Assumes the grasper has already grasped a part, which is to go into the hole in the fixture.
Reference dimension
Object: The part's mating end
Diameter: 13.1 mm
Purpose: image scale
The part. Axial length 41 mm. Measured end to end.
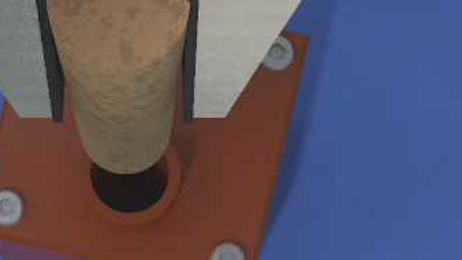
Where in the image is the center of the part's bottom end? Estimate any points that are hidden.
[125, 129]
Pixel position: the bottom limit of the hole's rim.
[129, 213]
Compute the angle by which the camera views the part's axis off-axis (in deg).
17°
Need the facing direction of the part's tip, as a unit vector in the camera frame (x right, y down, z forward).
[-0.01, 0.07, 1.00]
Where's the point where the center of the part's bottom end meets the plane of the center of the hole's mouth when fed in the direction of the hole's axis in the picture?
[130, 184]
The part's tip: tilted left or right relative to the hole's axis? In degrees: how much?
0°
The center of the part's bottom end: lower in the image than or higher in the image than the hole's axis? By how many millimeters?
Lower, 1.9 mm
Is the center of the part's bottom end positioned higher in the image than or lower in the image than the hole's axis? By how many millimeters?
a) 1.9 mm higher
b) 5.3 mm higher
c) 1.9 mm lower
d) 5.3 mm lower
c
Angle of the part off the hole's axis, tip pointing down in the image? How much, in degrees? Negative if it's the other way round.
3
